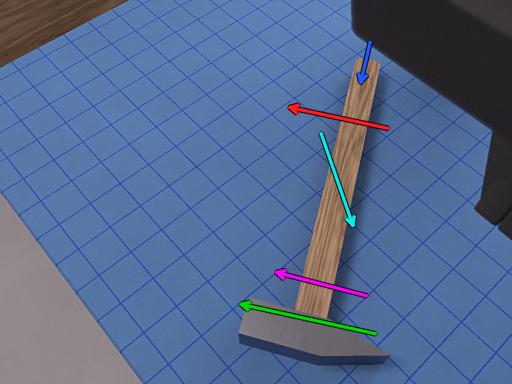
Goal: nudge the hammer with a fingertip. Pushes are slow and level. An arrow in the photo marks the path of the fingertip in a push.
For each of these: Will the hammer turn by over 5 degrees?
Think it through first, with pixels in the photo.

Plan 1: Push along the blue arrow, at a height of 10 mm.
Center of mass: [307, 308]
Path: [370, 42] to [360, 82]
The line of the push goes through the center of mass.
That leaves almost no lever to turn it.
Answer: No.
